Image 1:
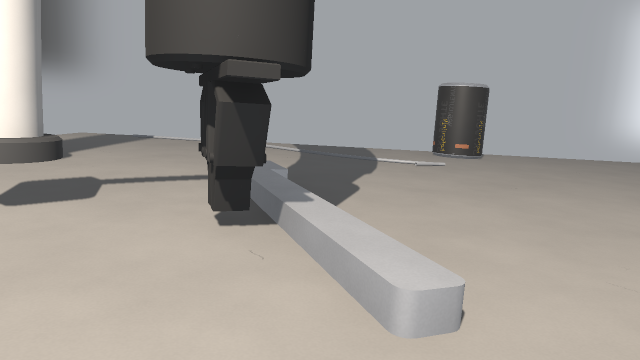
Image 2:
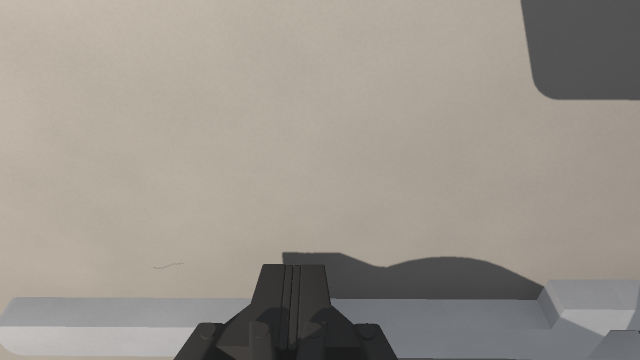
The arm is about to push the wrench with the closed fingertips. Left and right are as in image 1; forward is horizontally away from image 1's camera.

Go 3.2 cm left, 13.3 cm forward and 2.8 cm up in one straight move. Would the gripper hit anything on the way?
No.
